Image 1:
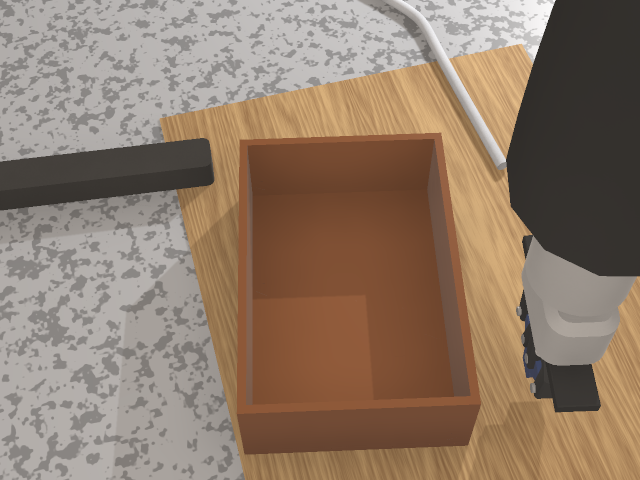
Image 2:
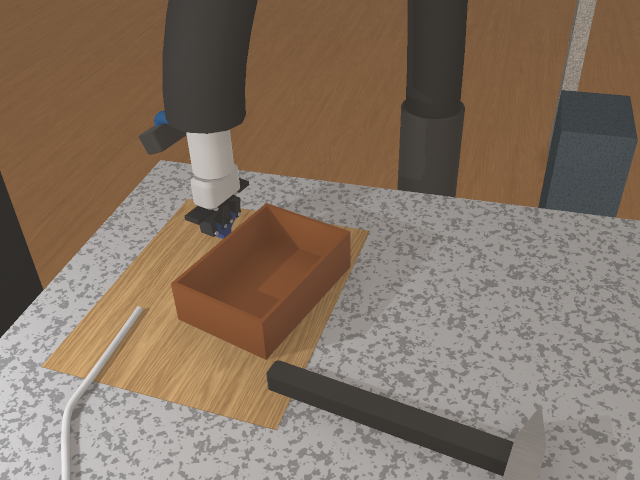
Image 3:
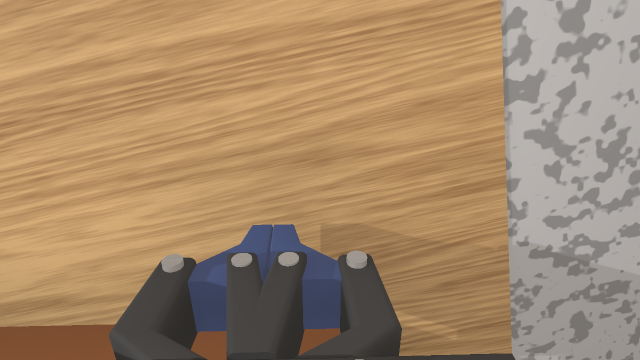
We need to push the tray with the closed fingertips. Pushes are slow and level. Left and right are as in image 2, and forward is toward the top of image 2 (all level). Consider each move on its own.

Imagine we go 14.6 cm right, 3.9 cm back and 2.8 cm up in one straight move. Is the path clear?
No

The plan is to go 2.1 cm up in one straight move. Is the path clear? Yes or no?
Yes

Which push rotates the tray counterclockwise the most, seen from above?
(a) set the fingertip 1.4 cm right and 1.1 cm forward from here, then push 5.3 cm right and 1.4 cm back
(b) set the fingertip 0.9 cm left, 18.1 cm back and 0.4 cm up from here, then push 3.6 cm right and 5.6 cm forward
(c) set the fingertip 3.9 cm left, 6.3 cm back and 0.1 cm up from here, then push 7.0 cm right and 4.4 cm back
(c)

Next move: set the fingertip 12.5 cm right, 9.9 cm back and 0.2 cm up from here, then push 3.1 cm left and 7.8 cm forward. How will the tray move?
It slides, and turns counterclockwise by about 35° (seen from above).

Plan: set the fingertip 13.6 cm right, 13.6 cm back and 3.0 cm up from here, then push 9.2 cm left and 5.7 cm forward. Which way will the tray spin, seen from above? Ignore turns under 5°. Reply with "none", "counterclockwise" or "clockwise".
none

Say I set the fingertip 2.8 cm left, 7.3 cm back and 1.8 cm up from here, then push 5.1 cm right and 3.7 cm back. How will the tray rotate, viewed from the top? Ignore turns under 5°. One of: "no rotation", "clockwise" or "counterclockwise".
counterclockwise

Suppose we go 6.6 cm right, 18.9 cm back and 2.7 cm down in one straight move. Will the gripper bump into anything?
Yes
